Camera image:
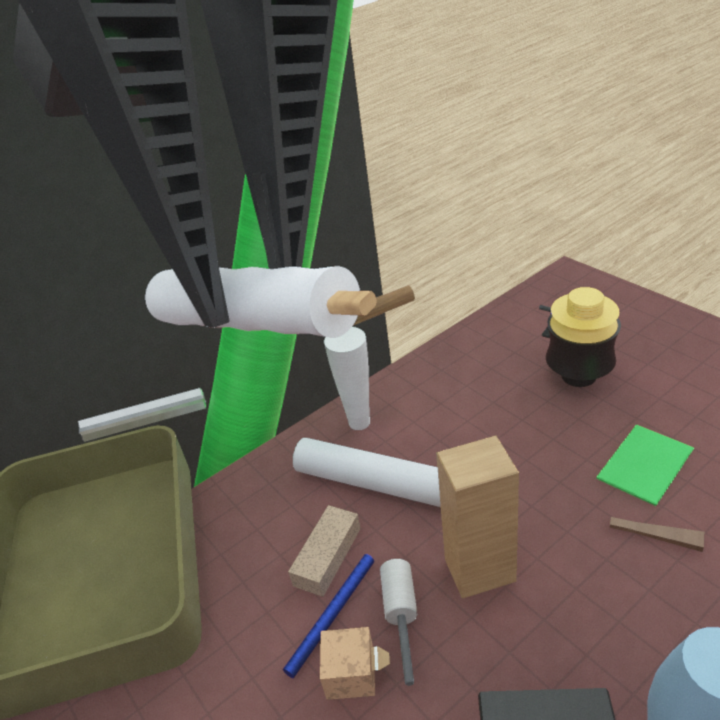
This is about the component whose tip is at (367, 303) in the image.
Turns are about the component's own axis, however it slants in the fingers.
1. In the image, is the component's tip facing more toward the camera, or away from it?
Toward
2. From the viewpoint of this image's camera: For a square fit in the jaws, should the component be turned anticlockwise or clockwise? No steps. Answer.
Clockwise
